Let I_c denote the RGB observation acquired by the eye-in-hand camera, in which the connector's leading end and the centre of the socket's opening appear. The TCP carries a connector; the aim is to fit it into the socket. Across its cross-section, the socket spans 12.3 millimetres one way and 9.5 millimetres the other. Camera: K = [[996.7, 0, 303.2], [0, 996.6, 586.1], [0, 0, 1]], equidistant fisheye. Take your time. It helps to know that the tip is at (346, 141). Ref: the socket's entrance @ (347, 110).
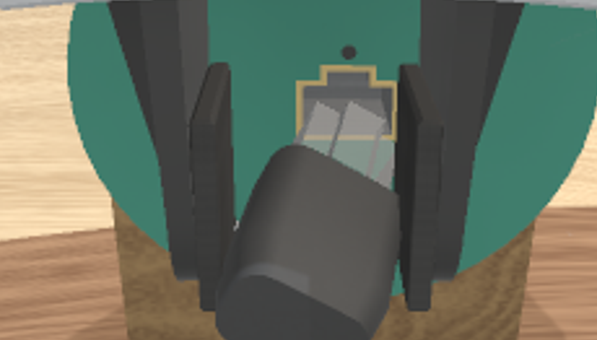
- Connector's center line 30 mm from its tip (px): (306, 277)
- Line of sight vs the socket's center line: 21°
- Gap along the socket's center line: 12 mm
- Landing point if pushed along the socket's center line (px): (340, 109)
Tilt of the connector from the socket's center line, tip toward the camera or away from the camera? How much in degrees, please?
Toward, 4°
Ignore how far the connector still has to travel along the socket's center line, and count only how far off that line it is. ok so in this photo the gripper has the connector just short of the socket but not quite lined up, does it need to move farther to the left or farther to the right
farther to the right
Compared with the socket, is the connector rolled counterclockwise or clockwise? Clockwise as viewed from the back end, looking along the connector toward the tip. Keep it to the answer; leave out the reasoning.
Clockwise
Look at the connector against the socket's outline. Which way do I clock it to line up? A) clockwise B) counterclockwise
B
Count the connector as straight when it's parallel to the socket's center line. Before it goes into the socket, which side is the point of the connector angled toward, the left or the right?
It's angled toward the right.
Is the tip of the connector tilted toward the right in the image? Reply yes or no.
yes
